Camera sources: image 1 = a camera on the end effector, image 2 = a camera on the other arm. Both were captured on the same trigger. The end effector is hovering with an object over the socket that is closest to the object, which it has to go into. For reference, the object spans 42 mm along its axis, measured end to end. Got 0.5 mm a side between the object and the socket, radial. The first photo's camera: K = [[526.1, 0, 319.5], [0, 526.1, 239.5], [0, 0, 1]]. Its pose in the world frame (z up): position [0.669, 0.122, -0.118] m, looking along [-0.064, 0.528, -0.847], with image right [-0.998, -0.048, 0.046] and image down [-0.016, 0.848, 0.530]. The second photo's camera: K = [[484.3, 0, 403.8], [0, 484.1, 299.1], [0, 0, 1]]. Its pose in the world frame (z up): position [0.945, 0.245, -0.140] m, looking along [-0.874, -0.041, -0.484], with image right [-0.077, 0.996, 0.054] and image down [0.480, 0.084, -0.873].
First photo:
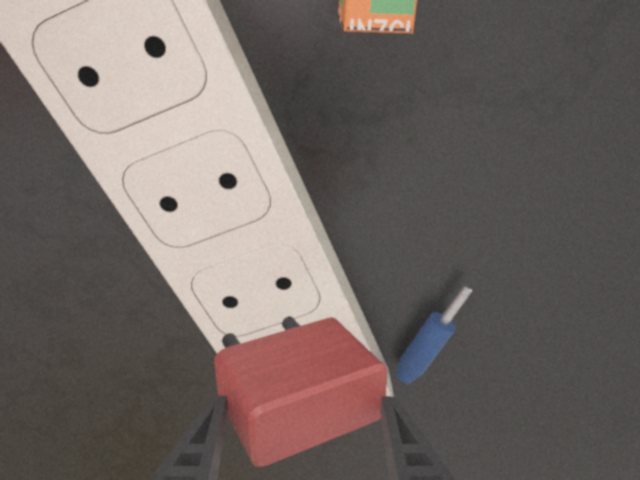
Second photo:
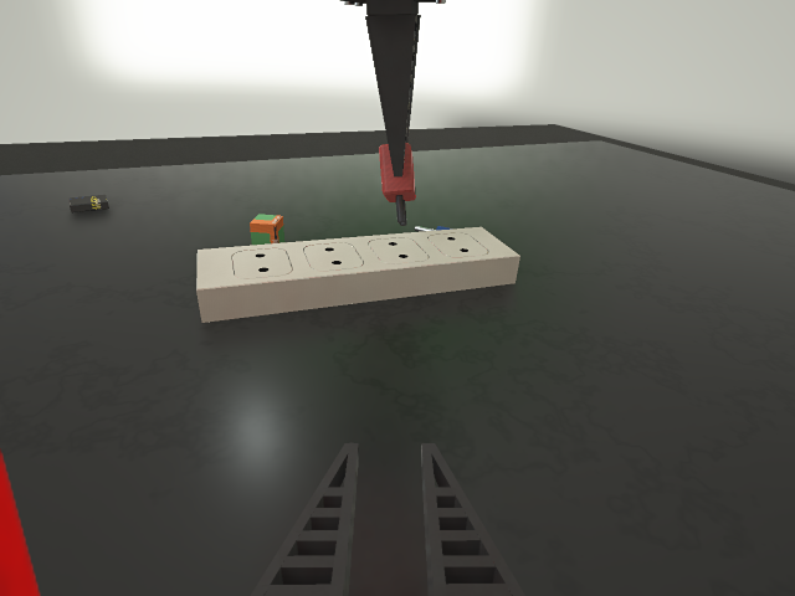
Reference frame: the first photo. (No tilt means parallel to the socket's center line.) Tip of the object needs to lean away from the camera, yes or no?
No
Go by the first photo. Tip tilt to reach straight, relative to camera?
12° toward the camera.
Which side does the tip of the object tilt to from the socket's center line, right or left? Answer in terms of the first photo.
Left
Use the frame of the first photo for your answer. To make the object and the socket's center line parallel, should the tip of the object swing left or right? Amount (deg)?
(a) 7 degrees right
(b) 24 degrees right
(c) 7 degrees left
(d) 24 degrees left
b
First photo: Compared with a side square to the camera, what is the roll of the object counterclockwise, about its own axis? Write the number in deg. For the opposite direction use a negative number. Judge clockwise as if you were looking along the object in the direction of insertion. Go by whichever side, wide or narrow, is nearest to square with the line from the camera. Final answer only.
-27
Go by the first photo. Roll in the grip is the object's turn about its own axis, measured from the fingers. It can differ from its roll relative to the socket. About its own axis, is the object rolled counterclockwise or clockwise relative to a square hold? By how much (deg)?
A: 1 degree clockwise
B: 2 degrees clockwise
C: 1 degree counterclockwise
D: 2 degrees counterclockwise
D
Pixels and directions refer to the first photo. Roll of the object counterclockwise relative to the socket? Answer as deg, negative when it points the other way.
-23
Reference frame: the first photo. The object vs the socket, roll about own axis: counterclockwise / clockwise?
Clockwise
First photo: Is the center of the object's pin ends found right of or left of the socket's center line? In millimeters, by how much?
1.6 mm right
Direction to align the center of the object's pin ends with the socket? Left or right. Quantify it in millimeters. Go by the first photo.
1.6 mm left
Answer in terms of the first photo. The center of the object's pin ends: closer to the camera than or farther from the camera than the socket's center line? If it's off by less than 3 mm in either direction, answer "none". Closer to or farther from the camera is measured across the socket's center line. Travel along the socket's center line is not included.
none
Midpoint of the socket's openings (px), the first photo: (256, 293)
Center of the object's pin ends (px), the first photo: (258, 329)
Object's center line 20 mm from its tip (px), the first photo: (285, 365)
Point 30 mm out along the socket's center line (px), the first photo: (250, 359)
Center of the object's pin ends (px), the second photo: (402, 224)
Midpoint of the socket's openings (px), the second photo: (397, 249)
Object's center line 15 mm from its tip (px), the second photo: (400, 198)
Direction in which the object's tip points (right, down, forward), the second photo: [0.08, 0.99, 0.06]
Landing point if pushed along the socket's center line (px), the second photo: (401, 249)
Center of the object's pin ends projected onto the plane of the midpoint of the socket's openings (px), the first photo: (261, 297)
